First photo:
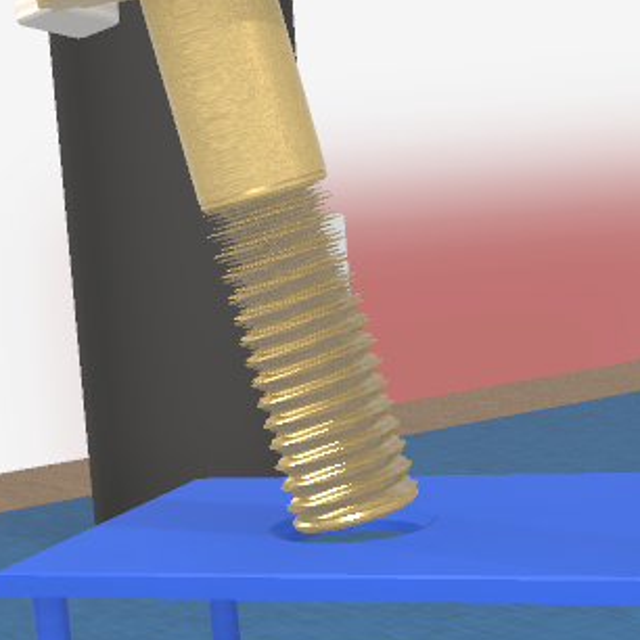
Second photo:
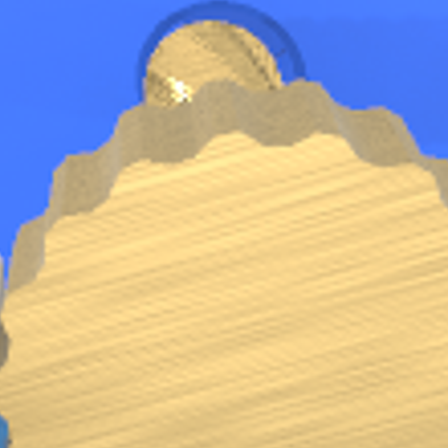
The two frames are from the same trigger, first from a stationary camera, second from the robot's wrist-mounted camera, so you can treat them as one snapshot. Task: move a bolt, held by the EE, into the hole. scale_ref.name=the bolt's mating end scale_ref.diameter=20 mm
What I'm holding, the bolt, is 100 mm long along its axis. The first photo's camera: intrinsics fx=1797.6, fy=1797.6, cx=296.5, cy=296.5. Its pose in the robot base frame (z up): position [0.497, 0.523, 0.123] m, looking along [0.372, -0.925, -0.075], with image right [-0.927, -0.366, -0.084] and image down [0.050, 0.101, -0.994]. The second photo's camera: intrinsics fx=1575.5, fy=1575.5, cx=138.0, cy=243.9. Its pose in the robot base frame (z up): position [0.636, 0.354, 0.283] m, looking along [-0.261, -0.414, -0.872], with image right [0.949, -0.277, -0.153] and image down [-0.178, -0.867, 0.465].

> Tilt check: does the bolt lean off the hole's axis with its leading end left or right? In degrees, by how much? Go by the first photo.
right, 11 degrees
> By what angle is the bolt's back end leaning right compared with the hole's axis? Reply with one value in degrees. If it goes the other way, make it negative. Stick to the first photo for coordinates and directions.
-11
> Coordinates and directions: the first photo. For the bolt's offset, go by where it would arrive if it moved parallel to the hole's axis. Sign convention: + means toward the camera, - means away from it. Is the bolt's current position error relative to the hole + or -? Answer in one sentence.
The error is +.
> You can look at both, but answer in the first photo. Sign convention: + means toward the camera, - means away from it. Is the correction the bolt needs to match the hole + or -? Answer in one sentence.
The correction is -.
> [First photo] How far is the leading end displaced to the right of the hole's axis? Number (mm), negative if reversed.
0.7
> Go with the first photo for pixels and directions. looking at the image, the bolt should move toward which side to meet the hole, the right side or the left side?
the left side
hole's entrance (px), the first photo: [353, 523]
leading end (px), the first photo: [357, 512]
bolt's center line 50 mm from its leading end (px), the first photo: [263, 187]
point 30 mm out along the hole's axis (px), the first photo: [336, 324]
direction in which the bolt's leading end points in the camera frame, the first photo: [0.28, 0.96, 0.07]
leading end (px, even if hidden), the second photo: [211, 84]
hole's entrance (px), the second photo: [220, 82]
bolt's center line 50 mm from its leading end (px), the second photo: [231, 199]
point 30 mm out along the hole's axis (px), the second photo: [196, 169]
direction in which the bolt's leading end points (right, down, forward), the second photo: [0.00, -0.36, 0.93]
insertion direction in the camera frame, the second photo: [0.15, -0.47, 0.87]
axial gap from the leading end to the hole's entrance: 1.9 mm
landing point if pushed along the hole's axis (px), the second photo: [212, 79]
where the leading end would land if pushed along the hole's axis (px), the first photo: [358, 525]
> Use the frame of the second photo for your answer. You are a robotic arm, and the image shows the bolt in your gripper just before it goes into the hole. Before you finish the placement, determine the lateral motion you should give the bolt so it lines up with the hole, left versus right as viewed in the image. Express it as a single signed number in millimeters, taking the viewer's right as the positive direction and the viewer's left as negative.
+1.2 mm
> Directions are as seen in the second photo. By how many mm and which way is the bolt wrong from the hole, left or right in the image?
1.2 mm left
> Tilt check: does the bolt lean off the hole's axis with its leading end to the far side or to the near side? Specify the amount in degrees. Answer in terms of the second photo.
far side, 9 degrees
